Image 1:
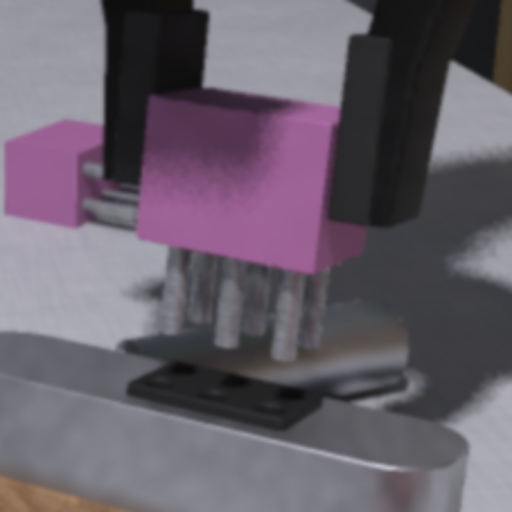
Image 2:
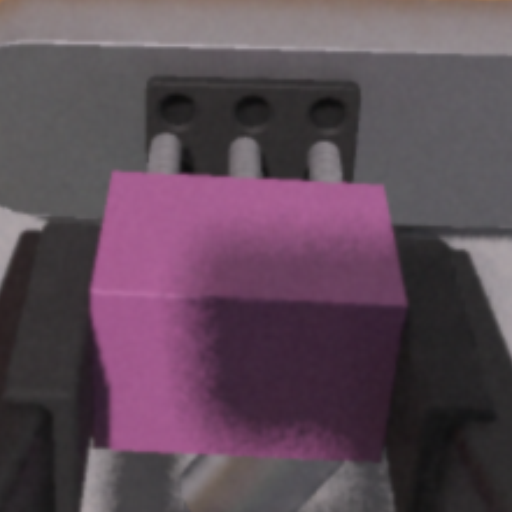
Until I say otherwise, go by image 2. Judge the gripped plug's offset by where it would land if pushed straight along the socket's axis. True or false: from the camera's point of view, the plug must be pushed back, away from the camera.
False
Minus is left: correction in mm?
1.5 mm
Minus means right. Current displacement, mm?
1.5 mm
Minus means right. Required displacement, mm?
-1.5 mm
